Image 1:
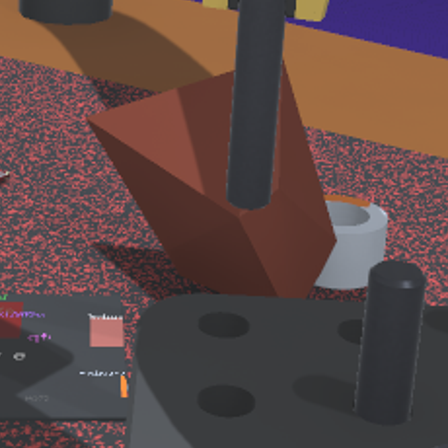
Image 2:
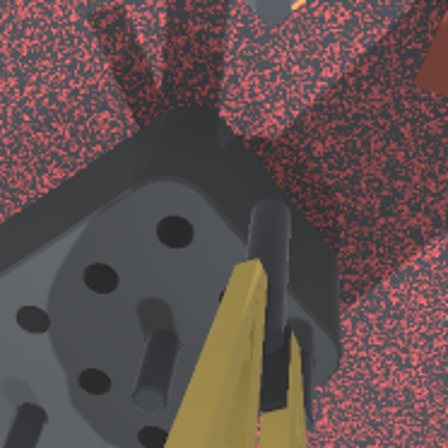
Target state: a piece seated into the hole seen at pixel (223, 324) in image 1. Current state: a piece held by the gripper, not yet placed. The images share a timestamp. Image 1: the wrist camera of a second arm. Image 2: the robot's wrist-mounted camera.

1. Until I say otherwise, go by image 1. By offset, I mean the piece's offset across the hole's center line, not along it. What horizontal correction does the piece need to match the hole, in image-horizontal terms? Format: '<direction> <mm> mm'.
left 2.6 mm

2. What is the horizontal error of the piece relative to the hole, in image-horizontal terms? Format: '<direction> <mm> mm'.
right 2.6 mm

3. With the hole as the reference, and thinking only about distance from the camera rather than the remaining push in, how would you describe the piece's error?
Further from the camera than the target
